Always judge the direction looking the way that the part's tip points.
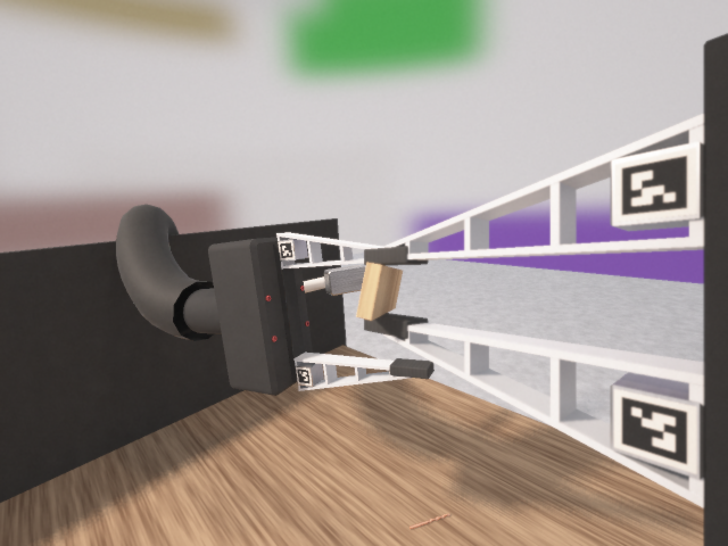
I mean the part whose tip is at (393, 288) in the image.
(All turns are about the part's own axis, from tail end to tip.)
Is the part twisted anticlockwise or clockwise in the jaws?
clockwise
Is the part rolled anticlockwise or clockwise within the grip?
clockwise
